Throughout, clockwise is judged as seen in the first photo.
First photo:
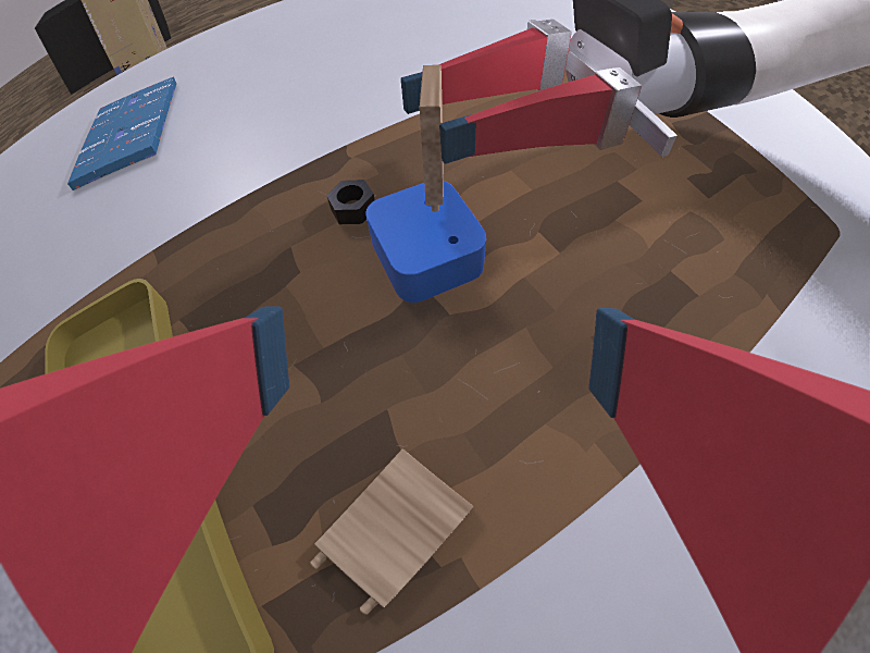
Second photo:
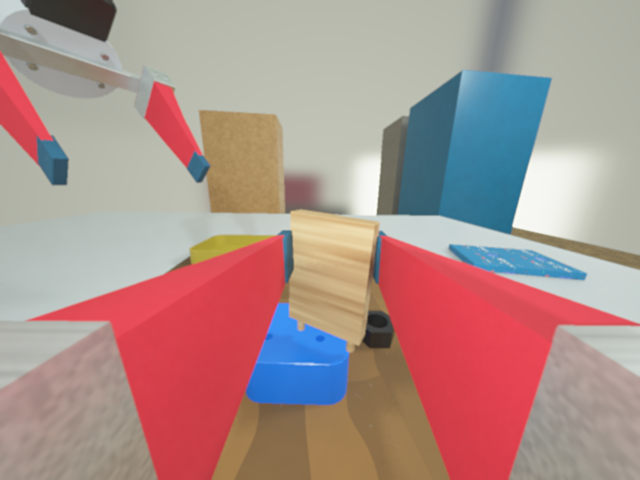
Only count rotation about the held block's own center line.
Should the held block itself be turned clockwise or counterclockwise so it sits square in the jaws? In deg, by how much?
counterclockwise, 26°

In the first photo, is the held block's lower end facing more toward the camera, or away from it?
away

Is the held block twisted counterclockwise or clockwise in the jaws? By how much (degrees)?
clockwise, 26°

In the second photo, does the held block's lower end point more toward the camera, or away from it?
away
